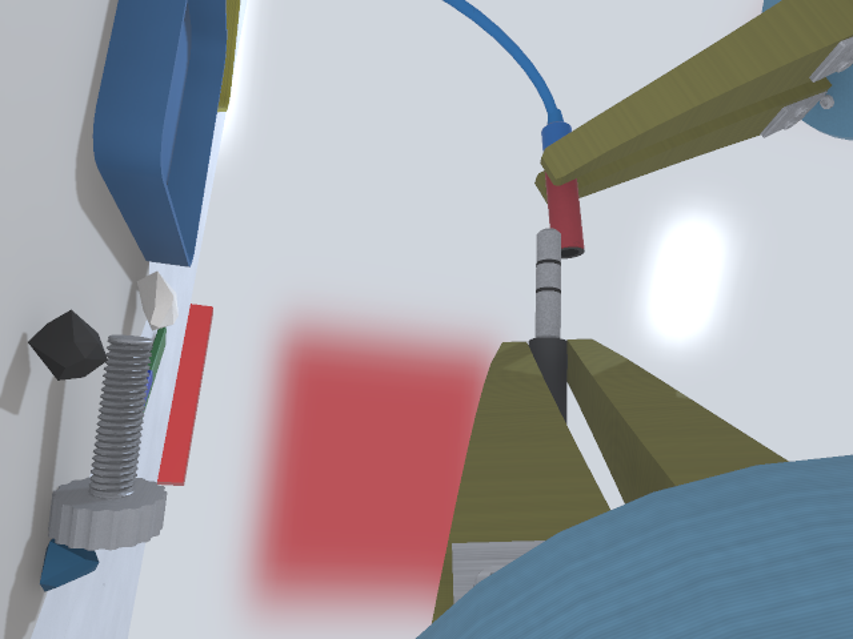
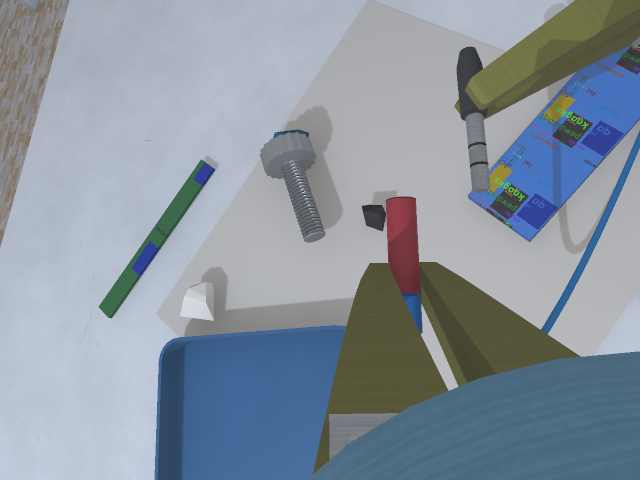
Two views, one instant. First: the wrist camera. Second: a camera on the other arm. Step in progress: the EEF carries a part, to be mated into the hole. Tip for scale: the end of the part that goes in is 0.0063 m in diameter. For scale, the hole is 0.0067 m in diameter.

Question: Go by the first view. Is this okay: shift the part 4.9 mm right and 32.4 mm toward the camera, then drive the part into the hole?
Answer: No. That move goes the wrong way. Swing the part's tail end 5 degrees right, pivoting on its tip. Move the part 4.9 mm right and 32.4 mm away from the camera. Then slide it straight in.
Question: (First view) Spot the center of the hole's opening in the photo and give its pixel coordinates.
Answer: [568, 252]
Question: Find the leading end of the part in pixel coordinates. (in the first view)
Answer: [548, 231]
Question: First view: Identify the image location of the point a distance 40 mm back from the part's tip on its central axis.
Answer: [547, 381]
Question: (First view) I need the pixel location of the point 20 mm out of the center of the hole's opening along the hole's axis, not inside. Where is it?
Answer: [574, 314]
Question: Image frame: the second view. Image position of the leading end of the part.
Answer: [481, 190]
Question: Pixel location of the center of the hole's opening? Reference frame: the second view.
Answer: [400, 200]
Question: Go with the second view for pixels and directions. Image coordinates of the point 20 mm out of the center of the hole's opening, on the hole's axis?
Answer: [398, 143]
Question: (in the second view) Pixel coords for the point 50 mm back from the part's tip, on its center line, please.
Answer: [469, 68]
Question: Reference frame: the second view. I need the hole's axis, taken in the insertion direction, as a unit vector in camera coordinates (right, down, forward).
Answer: [0.02, 0.99, -0.15]
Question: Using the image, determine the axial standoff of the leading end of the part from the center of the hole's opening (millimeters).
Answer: 5.4 mm
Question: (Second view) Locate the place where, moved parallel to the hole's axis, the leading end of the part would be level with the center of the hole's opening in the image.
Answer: [482, 205]
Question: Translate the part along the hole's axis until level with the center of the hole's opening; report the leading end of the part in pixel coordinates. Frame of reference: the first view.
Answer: [547, 212]
